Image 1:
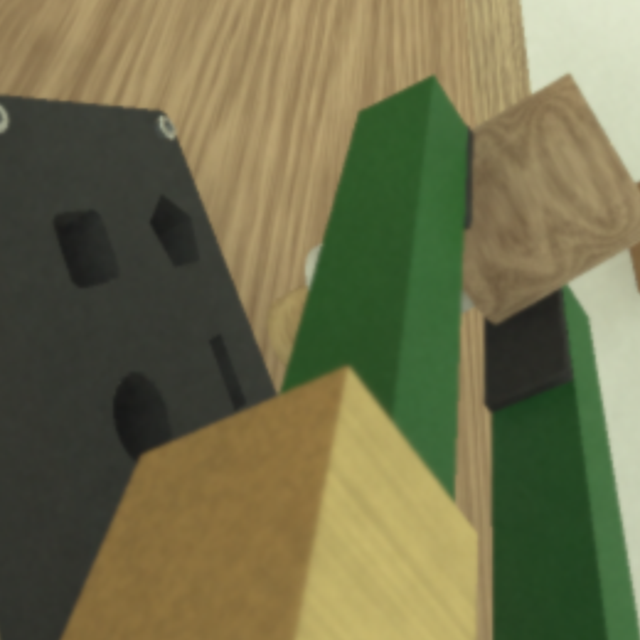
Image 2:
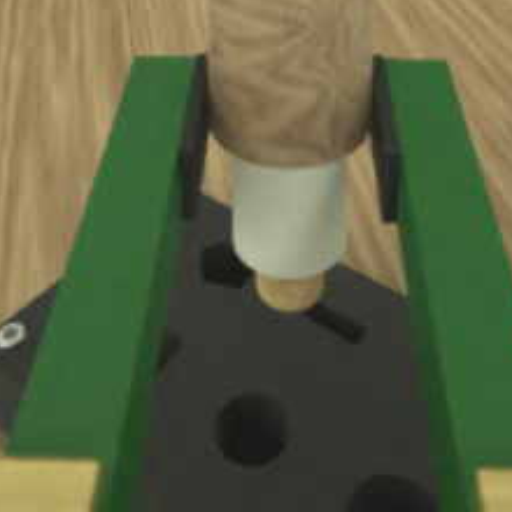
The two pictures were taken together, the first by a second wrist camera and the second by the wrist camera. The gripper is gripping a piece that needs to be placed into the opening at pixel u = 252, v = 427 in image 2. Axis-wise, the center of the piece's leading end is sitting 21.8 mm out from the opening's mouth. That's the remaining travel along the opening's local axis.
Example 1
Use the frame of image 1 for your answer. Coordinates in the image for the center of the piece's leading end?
(286,337)
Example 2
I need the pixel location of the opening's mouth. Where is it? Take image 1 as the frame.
(143,417)
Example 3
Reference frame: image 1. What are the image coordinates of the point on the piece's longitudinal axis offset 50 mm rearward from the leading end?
(528,197)
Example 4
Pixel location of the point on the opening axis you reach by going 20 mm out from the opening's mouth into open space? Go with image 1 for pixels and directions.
(247,357)
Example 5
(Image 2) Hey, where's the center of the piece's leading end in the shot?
(289,285)
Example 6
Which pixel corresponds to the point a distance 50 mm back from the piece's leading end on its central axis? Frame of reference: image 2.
(289,46)
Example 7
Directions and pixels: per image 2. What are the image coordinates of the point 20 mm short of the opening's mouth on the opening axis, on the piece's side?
(251,334)
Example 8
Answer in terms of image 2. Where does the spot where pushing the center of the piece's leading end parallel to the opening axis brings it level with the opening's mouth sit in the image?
(289,381)
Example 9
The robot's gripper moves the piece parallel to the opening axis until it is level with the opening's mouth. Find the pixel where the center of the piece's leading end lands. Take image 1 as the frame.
(182,398)
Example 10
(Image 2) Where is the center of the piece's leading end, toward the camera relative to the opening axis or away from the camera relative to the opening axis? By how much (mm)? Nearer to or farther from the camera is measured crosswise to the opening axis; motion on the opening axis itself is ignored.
away, 9.4 mm
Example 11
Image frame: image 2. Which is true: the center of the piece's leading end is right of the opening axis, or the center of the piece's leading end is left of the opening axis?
right
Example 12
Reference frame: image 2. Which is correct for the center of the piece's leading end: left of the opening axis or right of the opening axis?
right
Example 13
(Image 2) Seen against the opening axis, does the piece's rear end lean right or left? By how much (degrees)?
0°
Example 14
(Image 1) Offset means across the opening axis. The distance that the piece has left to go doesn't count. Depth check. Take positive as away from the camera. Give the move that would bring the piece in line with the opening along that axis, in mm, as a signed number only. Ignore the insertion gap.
-11.9
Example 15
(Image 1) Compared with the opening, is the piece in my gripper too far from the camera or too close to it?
It's too far from the camera.
